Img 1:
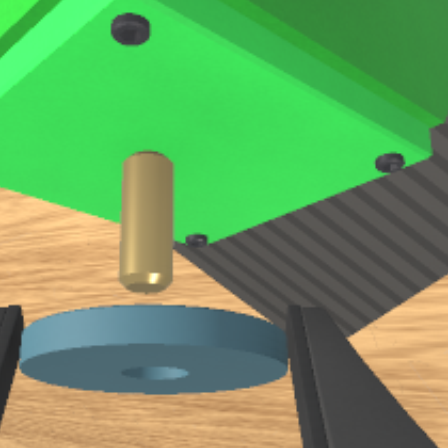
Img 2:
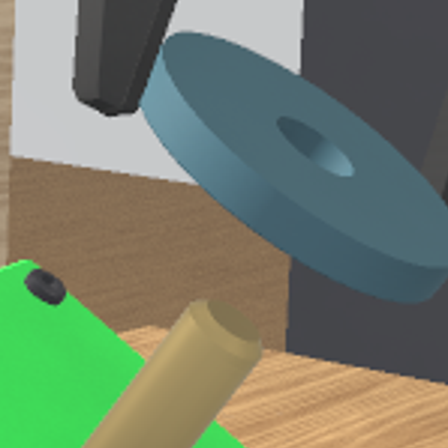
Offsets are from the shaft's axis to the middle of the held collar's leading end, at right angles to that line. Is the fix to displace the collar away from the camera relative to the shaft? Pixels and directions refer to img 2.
No
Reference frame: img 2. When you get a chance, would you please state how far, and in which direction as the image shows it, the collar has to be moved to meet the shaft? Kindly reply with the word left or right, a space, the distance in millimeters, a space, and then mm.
right 4.3 mm
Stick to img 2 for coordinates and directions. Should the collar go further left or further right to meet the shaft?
right
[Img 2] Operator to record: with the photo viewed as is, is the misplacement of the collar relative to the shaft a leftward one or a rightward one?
Leftward
